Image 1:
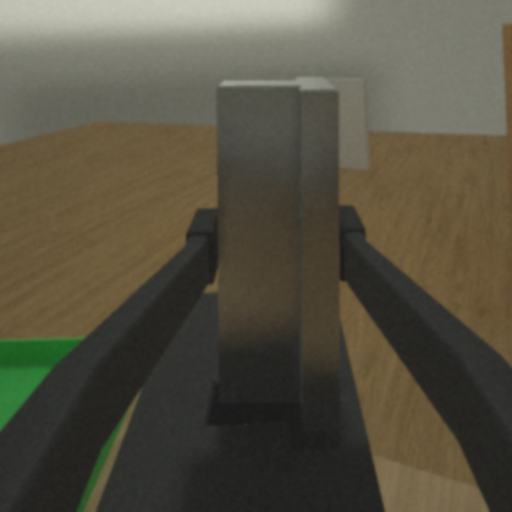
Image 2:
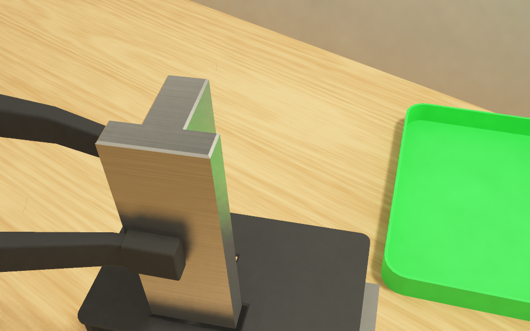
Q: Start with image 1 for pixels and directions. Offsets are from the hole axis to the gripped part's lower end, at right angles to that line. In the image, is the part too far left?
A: No
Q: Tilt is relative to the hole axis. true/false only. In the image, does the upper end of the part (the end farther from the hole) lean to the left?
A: false
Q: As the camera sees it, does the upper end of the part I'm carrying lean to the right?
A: Yes
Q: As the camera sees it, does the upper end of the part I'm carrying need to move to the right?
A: No
